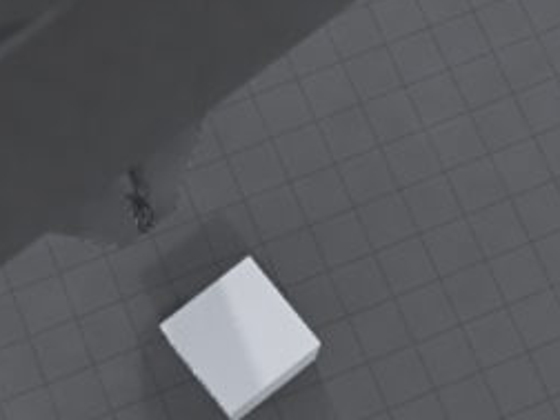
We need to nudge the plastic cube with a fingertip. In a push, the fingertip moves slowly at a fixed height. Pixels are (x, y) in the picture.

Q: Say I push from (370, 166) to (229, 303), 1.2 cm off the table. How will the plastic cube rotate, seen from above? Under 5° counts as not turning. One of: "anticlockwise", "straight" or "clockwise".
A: anticlockwise
